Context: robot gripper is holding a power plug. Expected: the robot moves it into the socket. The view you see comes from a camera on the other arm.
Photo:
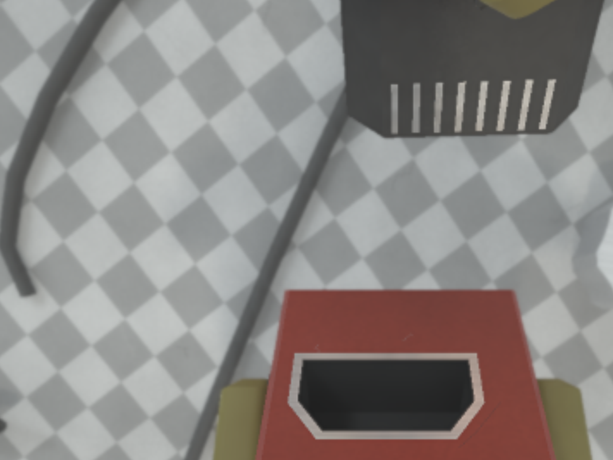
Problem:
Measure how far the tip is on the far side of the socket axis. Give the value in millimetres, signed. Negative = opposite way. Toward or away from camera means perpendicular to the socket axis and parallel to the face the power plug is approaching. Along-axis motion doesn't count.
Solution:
9

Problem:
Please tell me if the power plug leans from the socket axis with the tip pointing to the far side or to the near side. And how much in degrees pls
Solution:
1.1° to the far side

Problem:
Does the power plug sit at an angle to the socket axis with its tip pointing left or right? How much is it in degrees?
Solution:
1.1° right

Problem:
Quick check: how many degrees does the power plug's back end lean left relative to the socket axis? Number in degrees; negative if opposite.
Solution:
1.1
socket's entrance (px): [386, 393]
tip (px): [460, 108]
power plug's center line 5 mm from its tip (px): [466, 39]
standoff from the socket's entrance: 27 mm
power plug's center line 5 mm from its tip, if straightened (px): [468, 39]
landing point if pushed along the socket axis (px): [435, 342]
